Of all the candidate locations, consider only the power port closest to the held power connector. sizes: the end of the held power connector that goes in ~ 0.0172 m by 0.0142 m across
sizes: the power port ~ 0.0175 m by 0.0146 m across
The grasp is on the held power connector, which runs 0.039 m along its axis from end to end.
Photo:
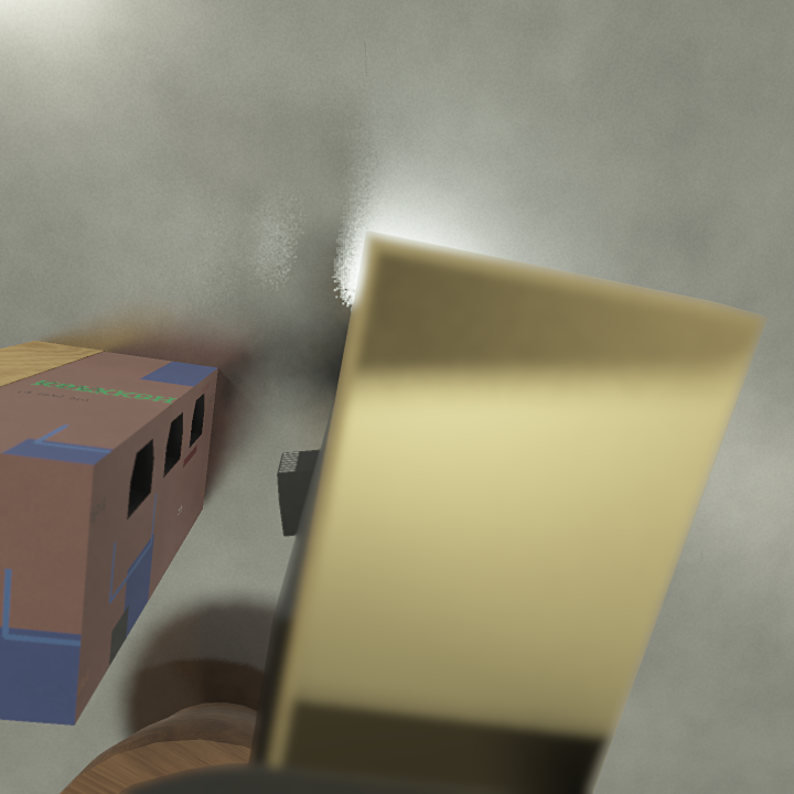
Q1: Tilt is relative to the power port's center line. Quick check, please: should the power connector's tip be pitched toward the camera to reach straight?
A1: Yes
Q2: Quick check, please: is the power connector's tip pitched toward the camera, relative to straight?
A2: No
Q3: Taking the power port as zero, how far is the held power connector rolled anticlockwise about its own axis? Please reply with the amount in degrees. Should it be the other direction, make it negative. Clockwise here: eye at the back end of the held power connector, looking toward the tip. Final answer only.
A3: 6
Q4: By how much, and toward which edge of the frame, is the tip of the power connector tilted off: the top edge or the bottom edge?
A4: 12° toward the bottom edge
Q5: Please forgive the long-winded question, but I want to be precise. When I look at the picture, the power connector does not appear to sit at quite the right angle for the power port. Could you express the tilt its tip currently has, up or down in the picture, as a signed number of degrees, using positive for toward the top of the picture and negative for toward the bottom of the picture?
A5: -12°
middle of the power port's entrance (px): (142, 475)
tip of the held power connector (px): (283, 491)
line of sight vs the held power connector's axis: 82 deg
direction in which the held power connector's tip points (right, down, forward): [-0.99, 0.09, -0.05]
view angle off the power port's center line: 76 deg
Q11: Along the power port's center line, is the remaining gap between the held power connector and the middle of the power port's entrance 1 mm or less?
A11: no
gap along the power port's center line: 3.20 cm
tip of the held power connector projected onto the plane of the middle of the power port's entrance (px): (141, 473)
